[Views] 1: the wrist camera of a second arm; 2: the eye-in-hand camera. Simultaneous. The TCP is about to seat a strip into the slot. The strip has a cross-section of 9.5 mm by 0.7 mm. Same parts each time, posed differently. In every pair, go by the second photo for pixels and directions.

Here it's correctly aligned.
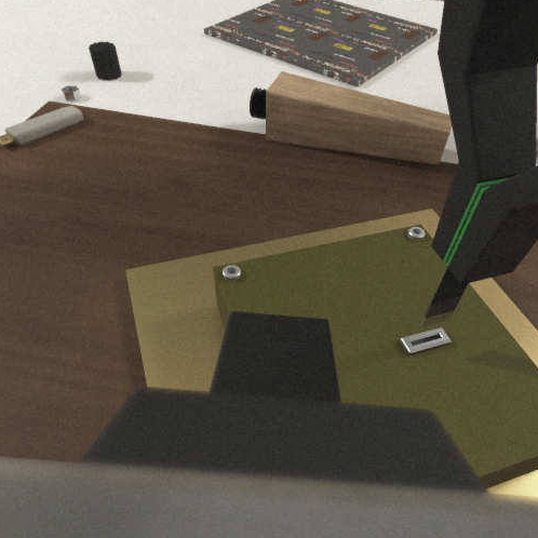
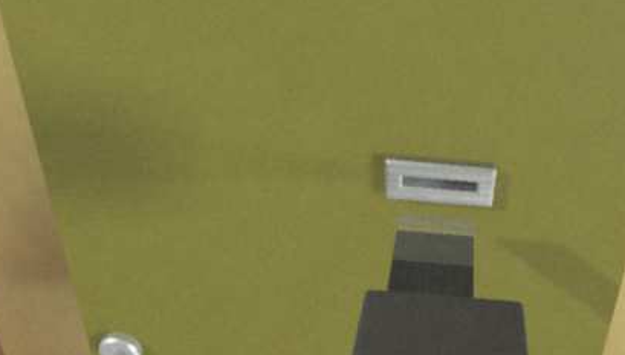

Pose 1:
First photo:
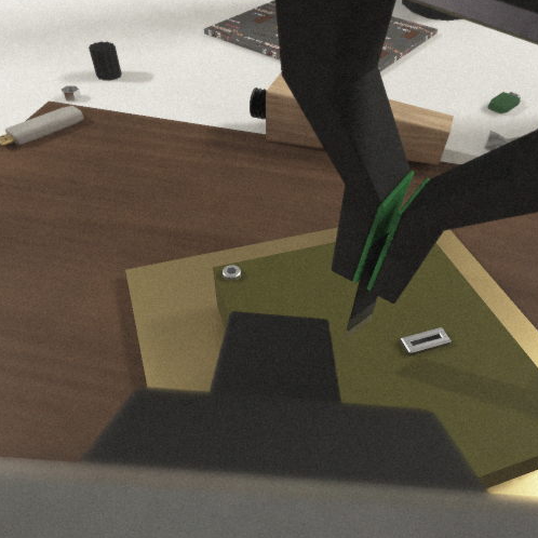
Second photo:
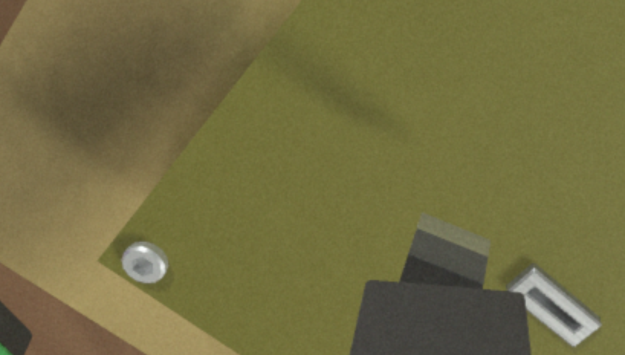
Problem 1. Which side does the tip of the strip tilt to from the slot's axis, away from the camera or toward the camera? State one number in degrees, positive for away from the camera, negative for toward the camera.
-1
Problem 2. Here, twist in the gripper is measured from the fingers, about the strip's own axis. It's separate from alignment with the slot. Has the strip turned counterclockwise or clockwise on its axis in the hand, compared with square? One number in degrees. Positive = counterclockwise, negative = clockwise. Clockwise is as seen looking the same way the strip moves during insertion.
-16
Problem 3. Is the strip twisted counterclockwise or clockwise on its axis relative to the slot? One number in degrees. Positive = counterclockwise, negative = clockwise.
+21
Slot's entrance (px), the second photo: (554, 310)
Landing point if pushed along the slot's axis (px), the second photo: (457, 197)
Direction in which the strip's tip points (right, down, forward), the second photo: [0.12, -0.53, 0.84]
